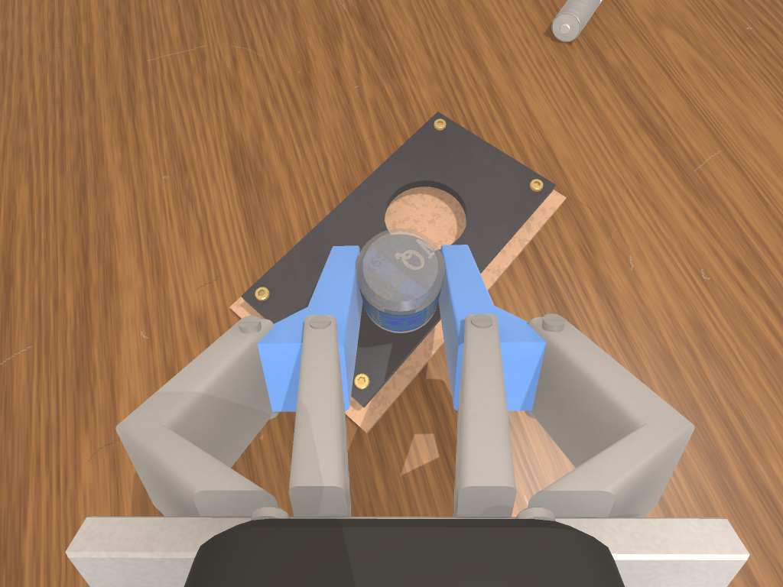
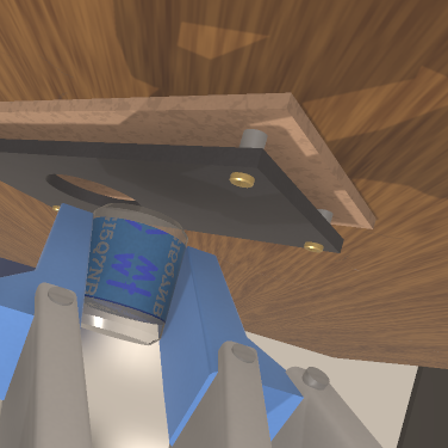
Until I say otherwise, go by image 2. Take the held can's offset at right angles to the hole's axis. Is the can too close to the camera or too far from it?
Too close
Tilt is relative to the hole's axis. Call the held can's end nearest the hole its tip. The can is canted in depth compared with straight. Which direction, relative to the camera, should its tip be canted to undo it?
Toward the camera
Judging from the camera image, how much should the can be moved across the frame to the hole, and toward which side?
14.9 mm toward the left
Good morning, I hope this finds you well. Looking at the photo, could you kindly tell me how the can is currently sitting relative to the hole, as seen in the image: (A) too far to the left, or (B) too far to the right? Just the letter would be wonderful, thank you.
B
